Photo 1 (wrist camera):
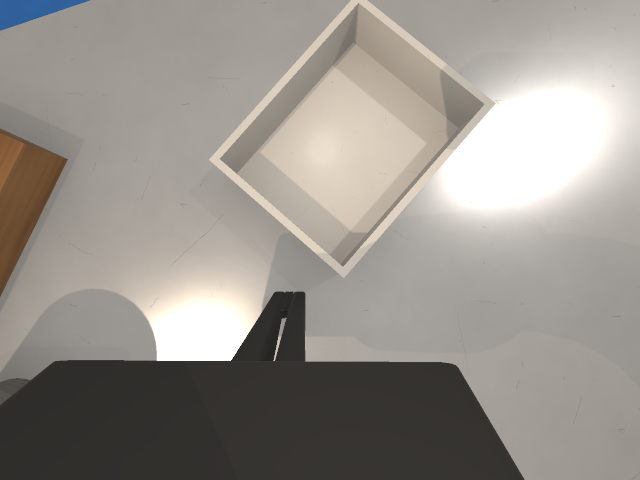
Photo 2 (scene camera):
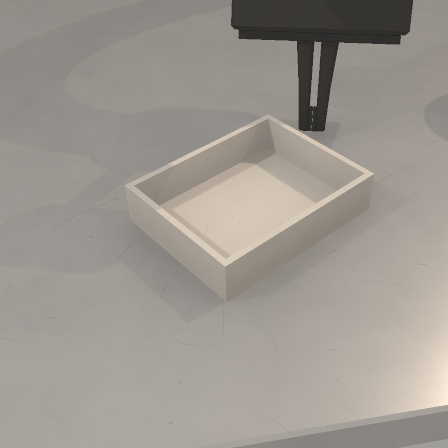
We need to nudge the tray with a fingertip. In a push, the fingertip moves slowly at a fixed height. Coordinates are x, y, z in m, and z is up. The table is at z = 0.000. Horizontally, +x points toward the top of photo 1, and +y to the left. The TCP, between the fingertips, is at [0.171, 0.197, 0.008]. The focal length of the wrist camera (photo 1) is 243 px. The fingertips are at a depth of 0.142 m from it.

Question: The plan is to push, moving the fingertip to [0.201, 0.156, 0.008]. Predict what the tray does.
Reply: It slides, and turns counterclockwise by about 15° (seen from above).

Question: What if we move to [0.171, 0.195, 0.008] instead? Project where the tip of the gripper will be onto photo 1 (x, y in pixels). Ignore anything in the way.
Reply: [292, 295]
